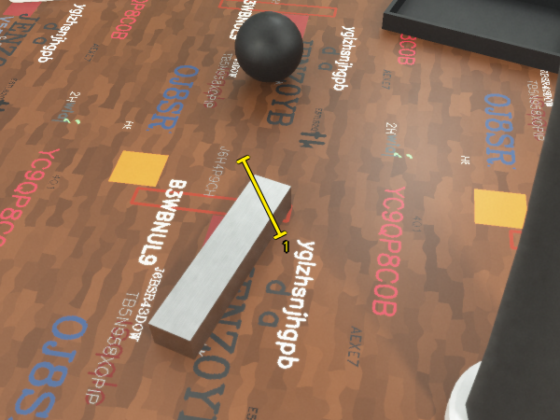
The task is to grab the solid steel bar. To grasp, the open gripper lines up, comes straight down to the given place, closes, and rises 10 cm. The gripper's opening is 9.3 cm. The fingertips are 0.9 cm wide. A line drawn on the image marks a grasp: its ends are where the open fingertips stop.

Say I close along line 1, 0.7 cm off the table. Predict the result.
It slips out as the fingers close.
